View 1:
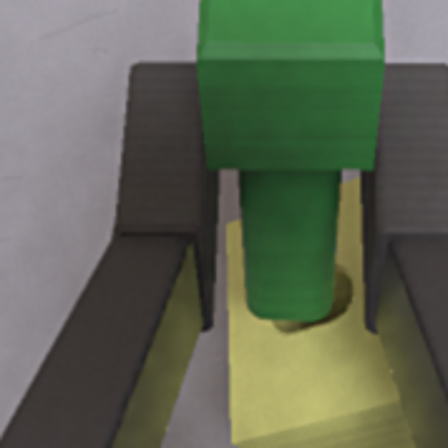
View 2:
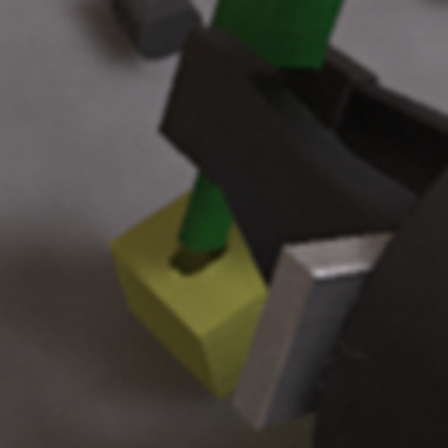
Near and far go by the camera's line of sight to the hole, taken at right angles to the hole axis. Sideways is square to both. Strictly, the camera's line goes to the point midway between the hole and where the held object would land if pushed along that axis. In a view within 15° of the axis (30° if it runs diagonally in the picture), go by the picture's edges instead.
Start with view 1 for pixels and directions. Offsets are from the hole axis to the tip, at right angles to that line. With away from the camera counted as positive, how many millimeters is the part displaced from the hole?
-2 mm

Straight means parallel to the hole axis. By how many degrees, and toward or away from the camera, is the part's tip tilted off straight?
22 degrees, away from the camera.

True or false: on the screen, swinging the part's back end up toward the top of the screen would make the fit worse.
True

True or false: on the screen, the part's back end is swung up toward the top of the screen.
True

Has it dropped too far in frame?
Yes

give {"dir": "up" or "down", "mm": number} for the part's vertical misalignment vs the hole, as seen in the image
{"dir": "down", "mm": 2}
